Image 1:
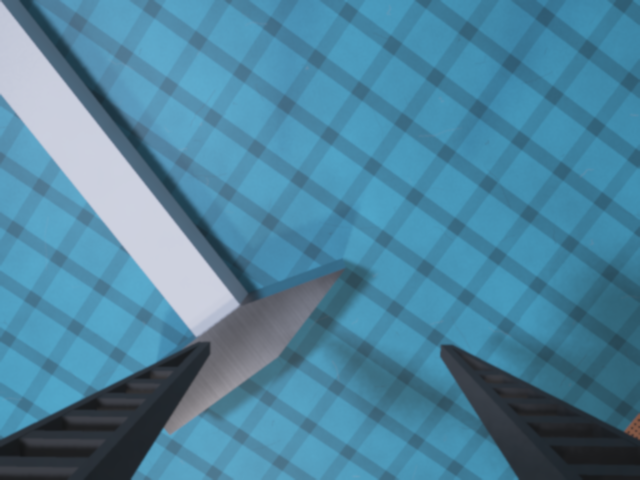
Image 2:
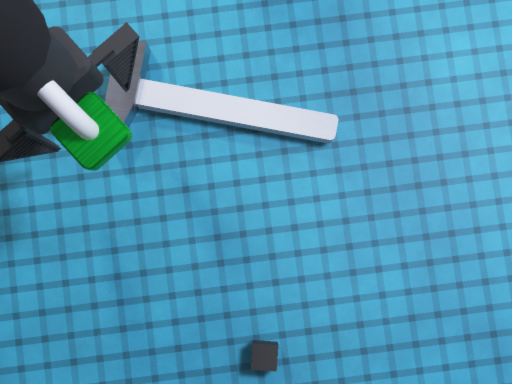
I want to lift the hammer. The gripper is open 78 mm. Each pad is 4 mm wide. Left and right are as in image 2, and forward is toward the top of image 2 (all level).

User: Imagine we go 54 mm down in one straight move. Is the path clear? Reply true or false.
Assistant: false
